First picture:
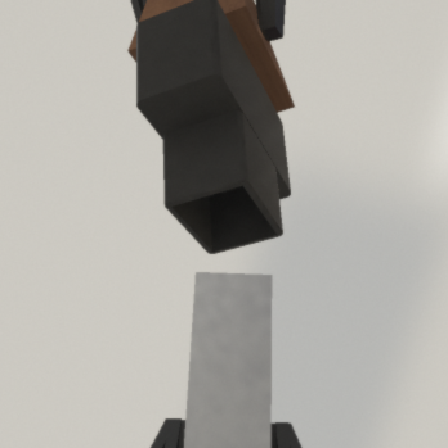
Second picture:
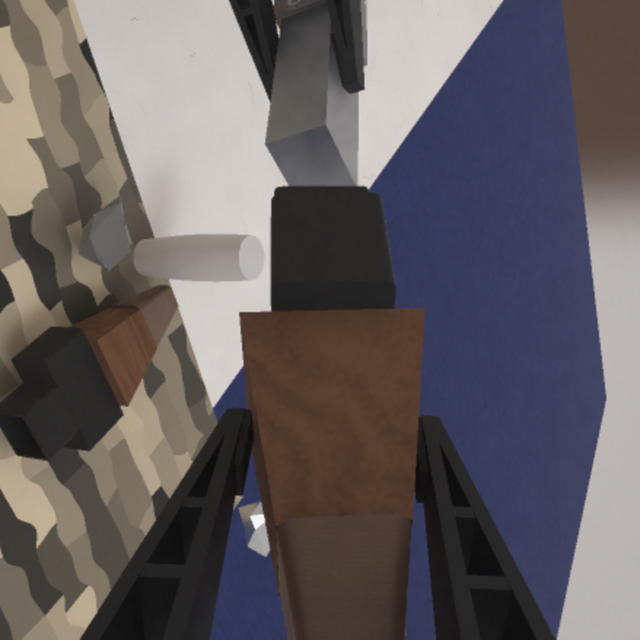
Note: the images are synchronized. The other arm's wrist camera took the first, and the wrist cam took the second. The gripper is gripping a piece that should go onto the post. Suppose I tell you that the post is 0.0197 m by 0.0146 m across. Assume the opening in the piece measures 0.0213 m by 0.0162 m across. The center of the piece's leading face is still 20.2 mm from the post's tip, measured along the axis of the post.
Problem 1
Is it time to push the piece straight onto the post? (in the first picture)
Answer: No. Tilt the piece's tail end 6° right and 2° away from the camera, pivoting on its leading end. Roll it 23° counterclockwise, as seen from its tail end. Move the piece 2.0 mm right and 1.8 mm towards the camera. Then slide it straight on.
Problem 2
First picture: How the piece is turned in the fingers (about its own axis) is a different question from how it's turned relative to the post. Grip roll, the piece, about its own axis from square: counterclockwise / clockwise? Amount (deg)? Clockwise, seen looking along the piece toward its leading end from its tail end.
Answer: 0°
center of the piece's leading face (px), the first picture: [226, 221]
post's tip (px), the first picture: [232, 298]
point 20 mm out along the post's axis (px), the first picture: [235, 217]
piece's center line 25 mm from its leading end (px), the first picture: [220, 131]
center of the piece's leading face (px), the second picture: [320, 231]
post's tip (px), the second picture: [312, 167]
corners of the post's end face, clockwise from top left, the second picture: [264, 144], [325, 124], [358, 190], [300, 206]
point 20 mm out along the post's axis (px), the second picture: [308, 227]
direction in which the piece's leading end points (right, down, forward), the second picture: [-0.07, -0.69, 0.72]
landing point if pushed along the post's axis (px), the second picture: [323, 171]
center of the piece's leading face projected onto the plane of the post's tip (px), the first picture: [222, 301]
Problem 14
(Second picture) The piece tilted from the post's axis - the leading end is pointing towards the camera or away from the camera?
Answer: away
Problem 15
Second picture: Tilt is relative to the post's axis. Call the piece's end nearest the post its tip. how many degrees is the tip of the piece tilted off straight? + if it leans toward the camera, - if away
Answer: -4°
